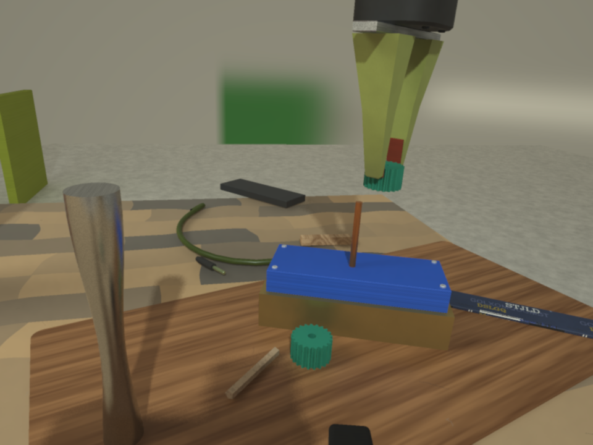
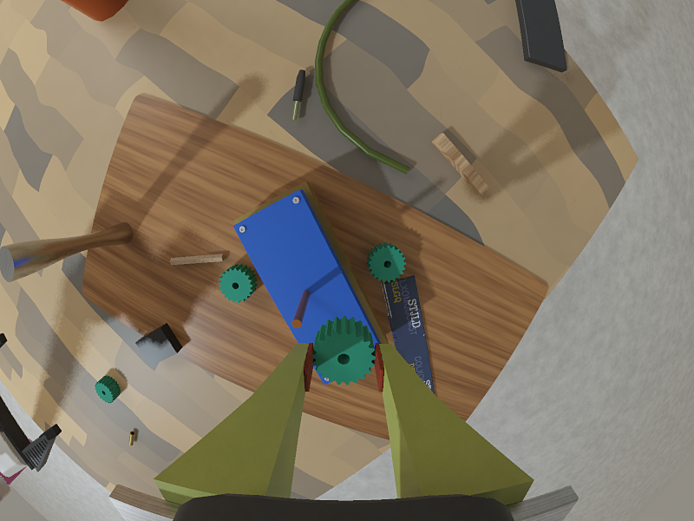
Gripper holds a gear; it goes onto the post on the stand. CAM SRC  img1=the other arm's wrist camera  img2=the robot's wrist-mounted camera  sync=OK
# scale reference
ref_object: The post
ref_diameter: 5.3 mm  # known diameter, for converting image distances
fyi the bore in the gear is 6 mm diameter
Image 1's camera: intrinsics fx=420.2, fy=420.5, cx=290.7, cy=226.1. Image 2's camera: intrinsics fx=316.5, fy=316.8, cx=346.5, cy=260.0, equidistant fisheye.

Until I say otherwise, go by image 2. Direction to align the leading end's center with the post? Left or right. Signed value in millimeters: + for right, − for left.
-26.6

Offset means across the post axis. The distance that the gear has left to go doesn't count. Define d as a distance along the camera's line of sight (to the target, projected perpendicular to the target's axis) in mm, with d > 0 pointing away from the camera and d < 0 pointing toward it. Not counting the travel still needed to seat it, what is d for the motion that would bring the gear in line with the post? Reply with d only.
-2.8
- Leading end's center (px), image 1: (382, 186)
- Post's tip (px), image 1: (359, 202)
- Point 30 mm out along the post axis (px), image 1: (363, 164)
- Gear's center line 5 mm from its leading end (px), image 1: (382, 180)
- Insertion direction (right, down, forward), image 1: [-0.04, 0.93, 0.36]
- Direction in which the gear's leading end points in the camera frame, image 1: [-0.04, 0.93, 0.38]
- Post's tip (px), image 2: (296, 324)
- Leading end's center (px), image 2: (343, 342)
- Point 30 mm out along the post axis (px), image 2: (288, 349)
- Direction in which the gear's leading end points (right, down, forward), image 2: [-0.01, -0.21, 0.98]
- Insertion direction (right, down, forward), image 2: [-0.02, -0.20, 0.98]
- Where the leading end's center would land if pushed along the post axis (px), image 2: (343, 335)
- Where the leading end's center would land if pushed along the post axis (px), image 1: (380, 196)
